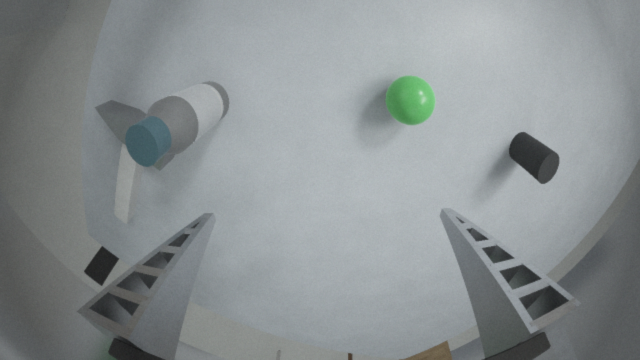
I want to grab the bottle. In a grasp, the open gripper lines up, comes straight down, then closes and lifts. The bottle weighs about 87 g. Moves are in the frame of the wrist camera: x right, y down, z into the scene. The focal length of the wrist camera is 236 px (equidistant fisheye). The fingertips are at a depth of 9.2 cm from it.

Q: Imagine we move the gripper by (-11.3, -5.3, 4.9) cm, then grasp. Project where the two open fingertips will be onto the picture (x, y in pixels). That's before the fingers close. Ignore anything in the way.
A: (124, 134) and (223, 119)

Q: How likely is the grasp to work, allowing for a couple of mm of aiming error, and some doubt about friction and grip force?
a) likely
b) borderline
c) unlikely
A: a

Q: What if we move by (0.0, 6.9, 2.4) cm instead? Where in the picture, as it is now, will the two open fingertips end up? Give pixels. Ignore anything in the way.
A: (244, 322) and (407, 321)

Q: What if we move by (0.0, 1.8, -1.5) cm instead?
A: (202, 268) and (454, 263)

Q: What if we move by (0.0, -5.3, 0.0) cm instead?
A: (218, 94) and (435, 89)

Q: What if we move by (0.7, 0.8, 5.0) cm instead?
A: (259, 218) and (411, 214)

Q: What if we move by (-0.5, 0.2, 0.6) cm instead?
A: (210, 218) and (424, 215)

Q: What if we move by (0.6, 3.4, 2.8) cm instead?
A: (249, 269) and (420, 265)

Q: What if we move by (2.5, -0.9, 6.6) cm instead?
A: (290, 190) and (426, 186)

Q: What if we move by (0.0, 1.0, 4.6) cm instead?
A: (247, 222) and (403, 219)
